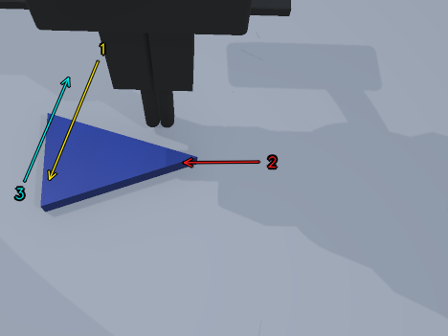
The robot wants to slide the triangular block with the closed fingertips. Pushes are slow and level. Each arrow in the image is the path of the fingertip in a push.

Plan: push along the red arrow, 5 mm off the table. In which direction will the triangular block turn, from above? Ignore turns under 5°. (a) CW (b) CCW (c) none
c
